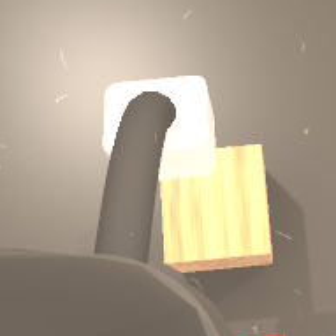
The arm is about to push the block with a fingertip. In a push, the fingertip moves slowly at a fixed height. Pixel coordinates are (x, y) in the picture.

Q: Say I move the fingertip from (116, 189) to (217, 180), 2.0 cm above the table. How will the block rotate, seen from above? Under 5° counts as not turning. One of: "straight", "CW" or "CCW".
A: CW
